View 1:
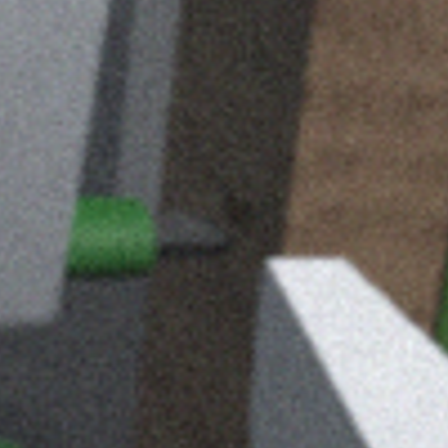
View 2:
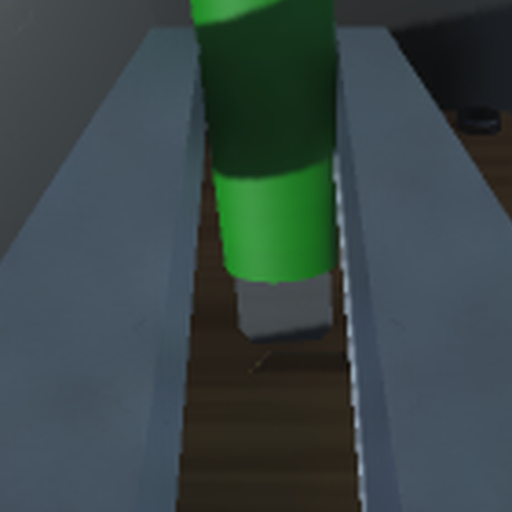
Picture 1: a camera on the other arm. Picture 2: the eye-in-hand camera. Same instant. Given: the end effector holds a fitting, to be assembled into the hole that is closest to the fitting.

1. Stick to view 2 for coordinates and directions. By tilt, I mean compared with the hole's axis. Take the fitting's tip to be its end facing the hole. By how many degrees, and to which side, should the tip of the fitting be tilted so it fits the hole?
4° to the left
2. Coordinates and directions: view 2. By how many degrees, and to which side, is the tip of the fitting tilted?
4° to the right
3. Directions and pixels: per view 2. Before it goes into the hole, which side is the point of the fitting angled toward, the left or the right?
It's angled toward the right.
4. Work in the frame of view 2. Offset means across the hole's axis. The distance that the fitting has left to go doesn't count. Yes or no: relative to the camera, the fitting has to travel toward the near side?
Yes
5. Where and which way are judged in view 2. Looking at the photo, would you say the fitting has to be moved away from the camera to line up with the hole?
No
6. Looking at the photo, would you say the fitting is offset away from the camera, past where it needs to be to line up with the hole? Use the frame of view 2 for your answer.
Yes
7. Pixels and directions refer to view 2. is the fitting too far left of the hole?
yes
